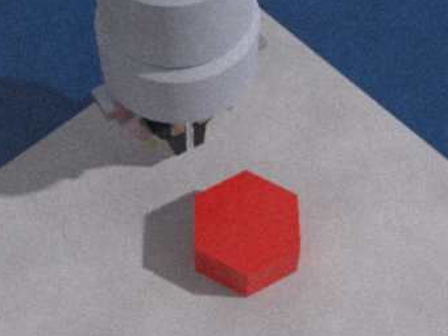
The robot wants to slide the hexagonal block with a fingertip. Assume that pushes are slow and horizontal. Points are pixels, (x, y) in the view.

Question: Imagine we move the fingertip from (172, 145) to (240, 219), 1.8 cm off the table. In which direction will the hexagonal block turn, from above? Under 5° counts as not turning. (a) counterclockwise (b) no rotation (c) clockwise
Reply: b
